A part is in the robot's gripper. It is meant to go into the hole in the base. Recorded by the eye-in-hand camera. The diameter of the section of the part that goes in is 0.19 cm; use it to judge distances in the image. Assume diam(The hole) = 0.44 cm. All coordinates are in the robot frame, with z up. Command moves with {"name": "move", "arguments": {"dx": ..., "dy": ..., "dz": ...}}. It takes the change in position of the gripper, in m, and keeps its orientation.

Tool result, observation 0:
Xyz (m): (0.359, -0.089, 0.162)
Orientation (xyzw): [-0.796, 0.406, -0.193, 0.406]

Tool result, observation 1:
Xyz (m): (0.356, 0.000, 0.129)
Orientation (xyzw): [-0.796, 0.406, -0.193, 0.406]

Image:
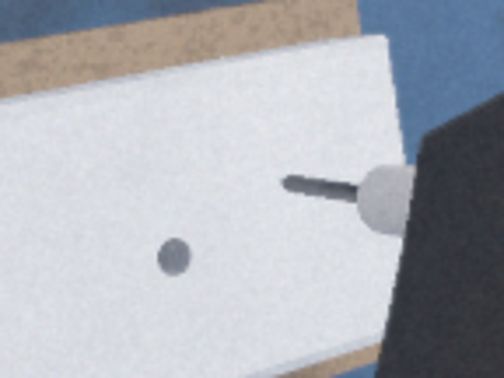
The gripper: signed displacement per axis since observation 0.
(-0.003, 0.089, -0.033)
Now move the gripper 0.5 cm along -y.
{"name": "move", "arguments": {"dx": 0.000, "dy": -0.005, "dz": 0.000}}
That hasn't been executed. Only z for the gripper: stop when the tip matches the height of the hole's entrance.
{"name": "move", "arguments": {"dx": 0.000, "dy": 0.000, "dz": -0.028}}
